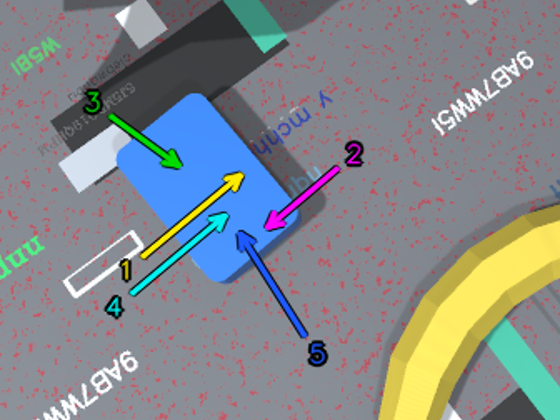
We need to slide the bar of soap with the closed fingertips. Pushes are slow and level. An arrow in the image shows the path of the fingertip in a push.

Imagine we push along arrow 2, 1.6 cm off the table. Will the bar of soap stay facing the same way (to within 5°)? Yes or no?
No
